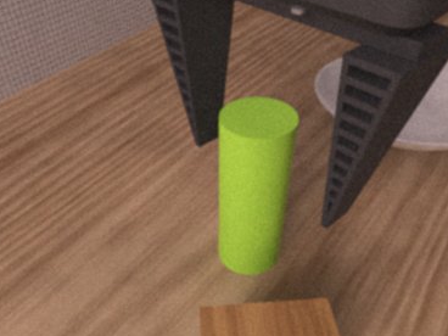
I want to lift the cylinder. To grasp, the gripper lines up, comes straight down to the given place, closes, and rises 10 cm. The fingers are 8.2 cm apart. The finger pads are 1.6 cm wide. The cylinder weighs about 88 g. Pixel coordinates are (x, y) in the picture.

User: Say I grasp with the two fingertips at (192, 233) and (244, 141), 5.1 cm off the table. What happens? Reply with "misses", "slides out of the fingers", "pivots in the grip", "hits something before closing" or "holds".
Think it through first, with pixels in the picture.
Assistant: Way in: clear.
The fingers overlap it by 4.2 cm from their tips.
Width at the pads: 3.4 cm
Once gripped, the pads press on it about 15° from head-on.
Weight: about 88 g
Center of mass: (252, 193), 1.5 cm horizontally from the middle of where it's gripped
The pads can hold that.
Answer: holds
